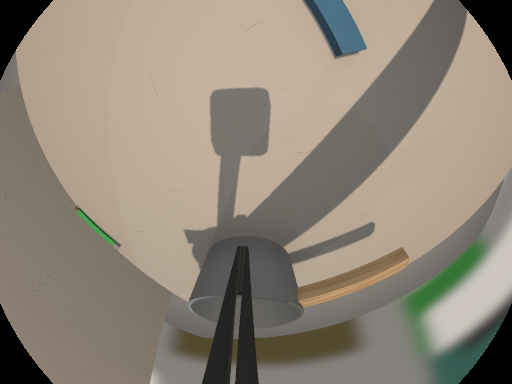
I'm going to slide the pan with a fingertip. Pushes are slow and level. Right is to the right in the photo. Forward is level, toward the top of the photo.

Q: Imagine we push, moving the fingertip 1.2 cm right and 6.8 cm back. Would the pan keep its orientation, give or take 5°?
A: No.

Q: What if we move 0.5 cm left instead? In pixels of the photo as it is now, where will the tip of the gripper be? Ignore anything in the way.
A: [236, 247]
